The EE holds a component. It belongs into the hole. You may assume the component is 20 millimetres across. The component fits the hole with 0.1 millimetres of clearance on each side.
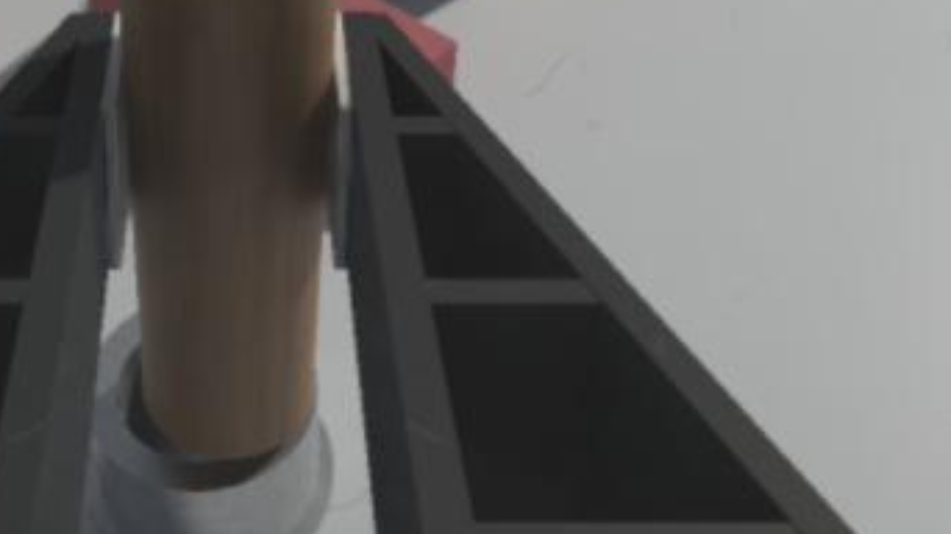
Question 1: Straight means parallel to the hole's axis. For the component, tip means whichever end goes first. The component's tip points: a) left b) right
a
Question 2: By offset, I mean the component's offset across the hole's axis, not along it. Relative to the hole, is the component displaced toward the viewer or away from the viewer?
Toward the viewer
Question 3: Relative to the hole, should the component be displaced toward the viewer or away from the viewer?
Away from the viewer
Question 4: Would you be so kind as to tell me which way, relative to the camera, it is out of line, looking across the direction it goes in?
Toward the camera
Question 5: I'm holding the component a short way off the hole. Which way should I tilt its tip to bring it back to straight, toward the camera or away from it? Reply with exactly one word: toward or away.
away
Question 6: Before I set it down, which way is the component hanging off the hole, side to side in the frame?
Right
